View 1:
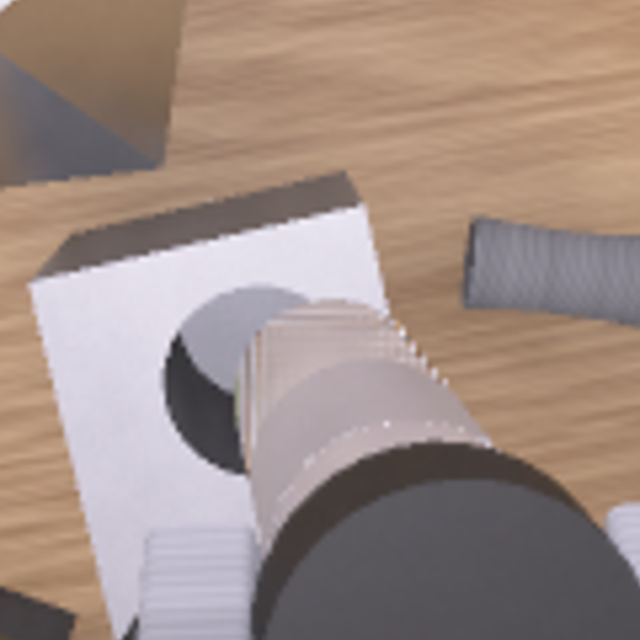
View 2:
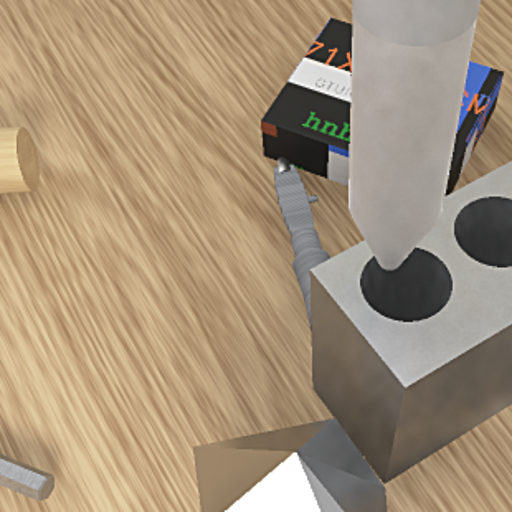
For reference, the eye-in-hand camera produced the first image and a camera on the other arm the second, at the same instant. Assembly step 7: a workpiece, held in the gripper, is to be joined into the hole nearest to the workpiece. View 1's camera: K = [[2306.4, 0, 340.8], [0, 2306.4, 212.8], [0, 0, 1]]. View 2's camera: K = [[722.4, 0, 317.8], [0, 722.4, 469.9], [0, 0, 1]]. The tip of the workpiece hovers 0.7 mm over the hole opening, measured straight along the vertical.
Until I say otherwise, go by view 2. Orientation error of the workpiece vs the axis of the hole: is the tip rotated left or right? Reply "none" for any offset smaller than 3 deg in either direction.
none

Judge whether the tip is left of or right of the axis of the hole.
Left

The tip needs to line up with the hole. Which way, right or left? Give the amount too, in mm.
4.9 mm right
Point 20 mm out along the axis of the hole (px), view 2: (416, 226)
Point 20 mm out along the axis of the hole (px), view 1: (259, 410)
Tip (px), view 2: (389, 261)
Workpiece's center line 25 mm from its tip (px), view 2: (397, 182)
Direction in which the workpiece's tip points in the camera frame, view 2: [0.02, 0.43, 0.90]
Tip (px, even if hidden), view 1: (319, 368)
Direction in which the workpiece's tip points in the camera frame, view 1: [-0.08, -0.09, 0.99]
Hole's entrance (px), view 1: (260, 381)
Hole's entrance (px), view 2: (406, 283)
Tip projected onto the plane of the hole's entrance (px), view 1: (318, 367)
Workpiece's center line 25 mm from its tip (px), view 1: (335, 404)

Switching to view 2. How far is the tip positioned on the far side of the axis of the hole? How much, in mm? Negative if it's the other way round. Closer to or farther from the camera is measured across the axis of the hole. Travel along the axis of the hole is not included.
5.2

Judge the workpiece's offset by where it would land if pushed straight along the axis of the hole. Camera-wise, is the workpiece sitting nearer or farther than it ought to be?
farther

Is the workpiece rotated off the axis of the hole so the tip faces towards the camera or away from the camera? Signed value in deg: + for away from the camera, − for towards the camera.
-2
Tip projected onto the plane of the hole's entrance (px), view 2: (389, 263)

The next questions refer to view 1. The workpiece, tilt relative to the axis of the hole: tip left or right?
Left

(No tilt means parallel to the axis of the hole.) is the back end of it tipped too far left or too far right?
right
